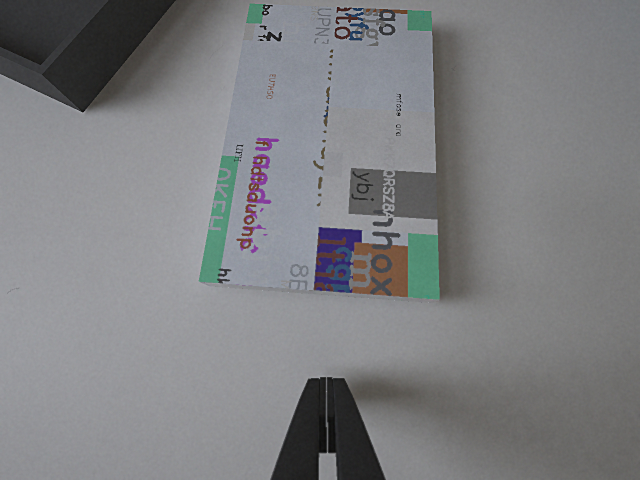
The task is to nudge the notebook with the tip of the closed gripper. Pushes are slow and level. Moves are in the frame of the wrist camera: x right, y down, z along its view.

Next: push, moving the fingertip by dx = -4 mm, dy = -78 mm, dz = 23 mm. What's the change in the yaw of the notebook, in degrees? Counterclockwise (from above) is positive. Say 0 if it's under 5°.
0
